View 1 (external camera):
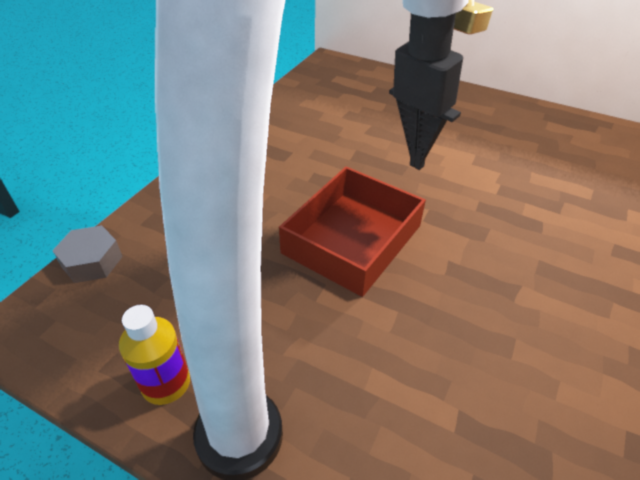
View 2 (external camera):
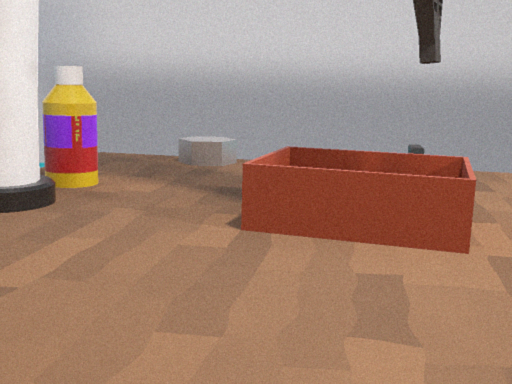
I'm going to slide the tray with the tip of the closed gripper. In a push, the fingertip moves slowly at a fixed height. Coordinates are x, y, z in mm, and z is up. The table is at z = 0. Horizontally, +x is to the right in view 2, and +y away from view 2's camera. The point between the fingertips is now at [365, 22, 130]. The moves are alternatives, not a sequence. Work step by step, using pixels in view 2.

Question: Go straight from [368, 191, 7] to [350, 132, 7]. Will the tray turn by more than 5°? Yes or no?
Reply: Center of mass: [362, 200]
Path: [375, 192] to [367, 203]
The line of the push goes through the center of mass.
That leaves almost no lever to turn it.
Answer: No

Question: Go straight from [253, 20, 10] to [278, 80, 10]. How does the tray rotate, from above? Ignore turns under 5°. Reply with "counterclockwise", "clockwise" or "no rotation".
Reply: Center of mass: [362, 200]
Path: [262, 228] to [292, 211]
Looking along the push, its line passes 49 mm left of the center of mass.
Pushing on the left turns it clockwise.
Answer: clockwise

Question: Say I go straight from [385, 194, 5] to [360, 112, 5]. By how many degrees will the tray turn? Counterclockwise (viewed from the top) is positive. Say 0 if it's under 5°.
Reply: Center of mass: [362, 200]
Path: [391, 194] to [383, 210]
Looking along the push, its line passes 16 mm left of the center of mass.
Pushing on the left turns it clockwise.
Answer: -9

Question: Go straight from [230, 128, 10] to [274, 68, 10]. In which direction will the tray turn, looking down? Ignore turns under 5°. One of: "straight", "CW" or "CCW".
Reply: Center of mass: [362, 200]
Path: [236, 198] to [287, 214]
Looking along the push, its line passes 66 mm right of the center of mass.
Pushing on the right turns it counterclockwise.
Answer: CCW

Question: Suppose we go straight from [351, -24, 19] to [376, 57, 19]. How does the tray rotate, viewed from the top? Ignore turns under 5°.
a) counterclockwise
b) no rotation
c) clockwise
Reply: Center of mass: [362, 200]
Path: [415, 236] to [420, 210]
Looking along the push, its line passes 48 mm right of the center of mass.
Pushing on the right turns it counterclockwise.
Answer: a

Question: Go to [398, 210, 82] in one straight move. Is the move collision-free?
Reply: Path of the gripper's tip: [430, 62] to [405, 117]
Height above the table: 130 mm to 82 mm
Nothing is in the way.
Answer: Yes
